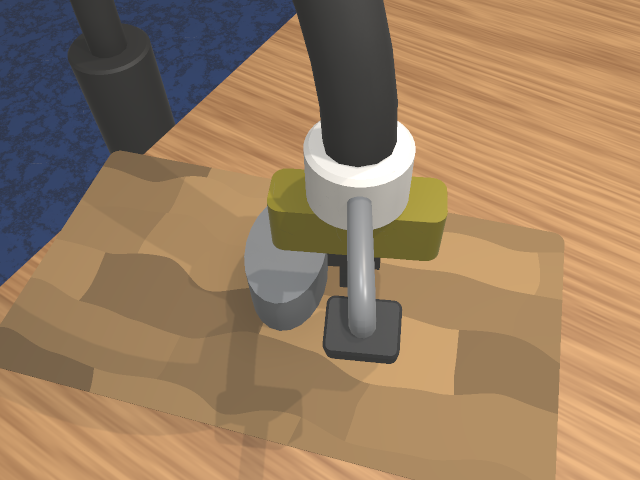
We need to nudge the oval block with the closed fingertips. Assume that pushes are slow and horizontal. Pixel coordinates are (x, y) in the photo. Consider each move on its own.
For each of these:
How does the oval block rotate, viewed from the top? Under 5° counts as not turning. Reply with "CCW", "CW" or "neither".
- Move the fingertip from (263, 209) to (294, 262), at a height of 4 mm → CW
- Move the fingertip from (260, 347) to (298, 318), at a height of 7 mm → CCW
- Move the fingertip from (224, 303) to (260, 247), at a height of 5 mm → CW
